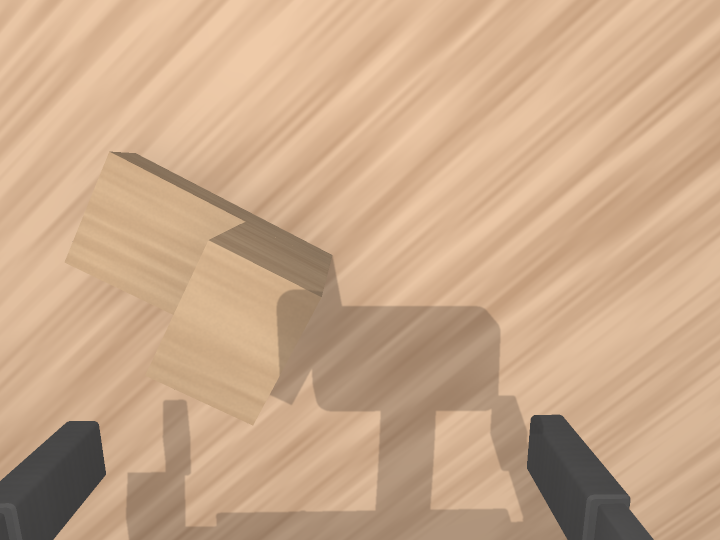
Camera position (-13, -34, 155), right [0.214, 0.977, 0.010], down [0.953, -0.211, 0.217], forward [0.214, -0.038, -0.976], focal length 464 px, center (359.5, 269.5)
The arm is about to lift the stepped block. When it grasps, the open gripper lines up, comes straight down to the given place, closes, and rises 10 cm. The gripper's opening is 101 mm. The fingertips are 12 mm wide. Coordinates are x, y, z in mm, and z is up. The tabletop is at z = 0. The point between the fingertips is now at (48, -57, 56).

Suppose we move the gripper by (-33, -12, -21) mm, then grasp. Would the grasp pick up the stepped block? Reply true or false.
true

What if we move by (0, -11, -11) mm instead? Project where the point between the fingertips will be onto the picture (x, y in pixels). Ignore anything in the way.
(279, 428)
